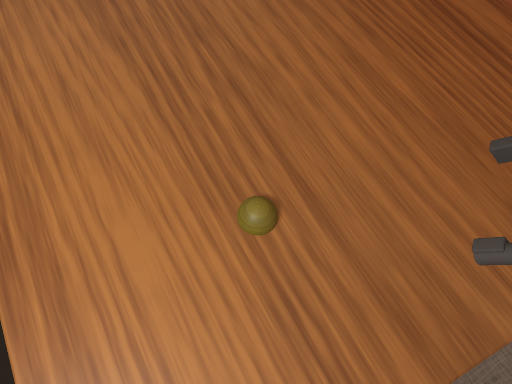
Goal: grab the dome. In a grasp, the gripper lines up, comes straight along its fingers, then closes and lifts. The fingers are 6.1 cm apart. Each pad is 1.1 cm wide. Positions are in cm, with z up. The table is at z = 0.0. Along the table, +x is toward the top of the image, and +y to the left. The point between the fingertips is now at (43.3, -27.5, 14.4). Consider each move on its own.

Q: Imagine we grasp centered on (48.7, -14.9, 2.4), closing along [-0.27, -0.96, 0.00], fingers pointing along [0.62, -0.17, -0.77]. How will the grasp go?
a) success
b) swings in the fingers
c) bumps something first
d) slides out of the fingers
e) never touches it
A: e

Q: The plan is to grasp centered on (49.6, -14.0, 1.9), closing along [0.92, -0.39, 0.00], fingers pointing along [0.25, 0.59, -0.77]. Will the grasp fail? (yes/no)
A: yes
